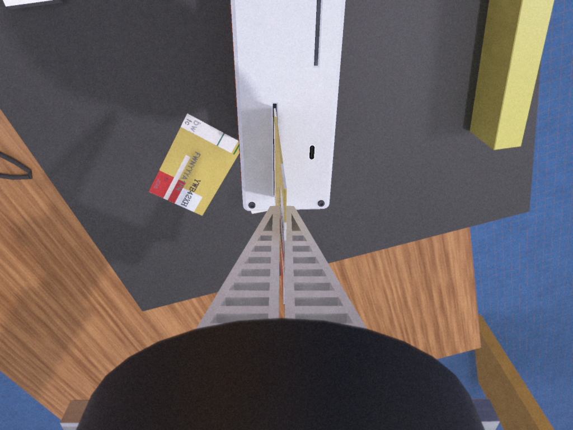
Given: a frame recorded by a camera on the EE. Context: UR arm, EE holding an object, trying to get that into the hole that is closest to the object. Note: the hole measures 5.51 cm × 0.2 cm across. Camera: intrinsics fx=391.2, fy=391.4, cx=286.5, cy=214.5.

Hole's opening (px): [275, 153]
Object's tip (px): [274, 156]
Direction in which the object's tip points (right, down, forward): [-0.07, -0.54, 0.84]
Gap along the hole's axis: 1.1 mm
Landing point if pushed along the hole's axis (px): [274, 155]
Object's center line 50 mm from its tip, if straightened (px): [279, 202]
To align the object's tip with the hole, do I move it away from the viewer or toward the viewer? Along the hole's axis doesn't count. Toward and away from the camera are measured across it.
Toward
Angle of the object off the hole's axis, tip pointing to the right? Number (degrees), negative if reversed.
0
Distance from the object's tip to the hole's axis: 1.3 mm
